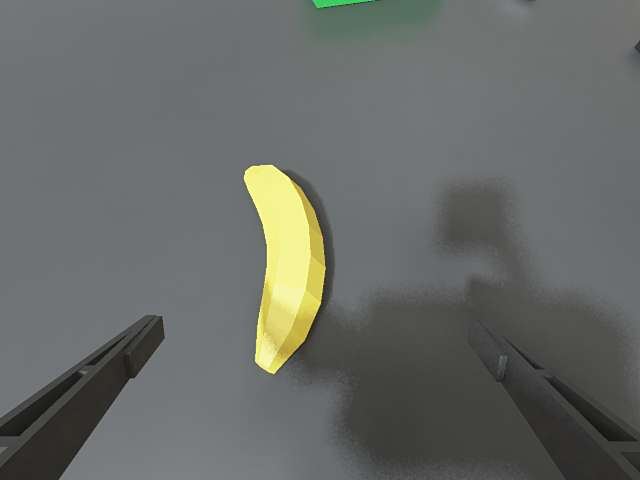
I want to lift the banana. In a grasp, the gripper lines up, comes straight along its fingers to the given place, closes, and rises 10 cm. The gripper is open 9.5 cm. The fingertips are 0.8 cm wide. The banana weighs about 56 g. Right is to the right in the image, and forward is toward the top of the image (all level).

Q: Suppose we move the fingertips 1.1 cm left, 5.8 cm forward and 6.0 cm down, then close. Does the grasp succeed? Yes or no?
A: Yes

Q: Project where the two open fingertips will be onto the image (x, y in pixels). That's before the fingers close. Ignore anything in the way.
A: (208, 262) and (385, 264)

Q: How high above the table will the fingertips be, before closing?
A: 0.8 cm
